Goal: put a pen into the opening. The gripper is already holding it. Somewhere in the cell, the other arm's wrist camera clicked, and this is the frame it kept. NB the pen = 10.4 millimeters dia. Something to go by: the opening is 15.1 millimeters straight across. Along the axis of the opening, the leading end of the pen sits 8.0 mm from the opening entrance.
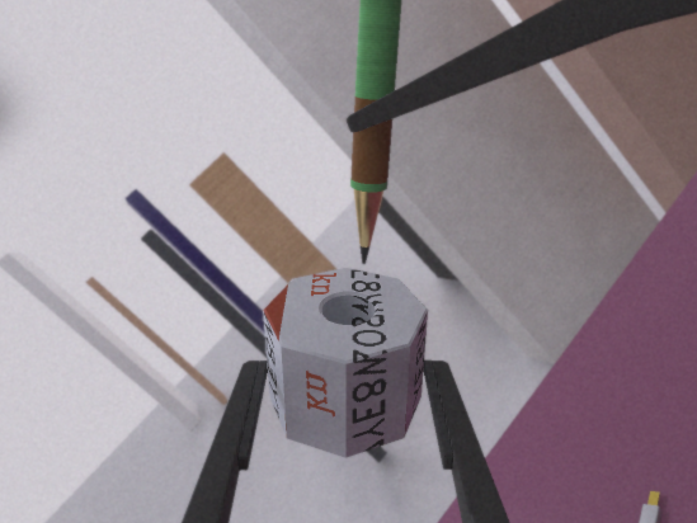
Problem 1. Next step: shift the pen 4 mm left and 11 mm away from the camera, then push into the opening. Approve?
Not yet. That move goes the wrong way. Swing the pen's tail end 3 degrees left and 5 degrees toward the camera, pivoting on its leading end. Shift the pen 4 mm left and 11 mm toward the camera. Then push it straight in.
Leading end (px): (363, 263)
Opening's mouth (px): (348, 307)
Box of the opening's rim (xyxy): [321, 293, 374, 323]
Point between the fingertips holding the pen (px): (366, 120)
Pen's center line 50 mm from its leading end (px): (375, 90)
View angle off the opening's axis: 56 degrees
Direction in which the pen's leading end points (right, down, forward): [-0.05, 0.93, 0.36]
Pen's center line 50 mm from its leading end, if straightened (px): (366, 93)
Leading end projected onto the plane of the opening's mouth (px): (363, 286)
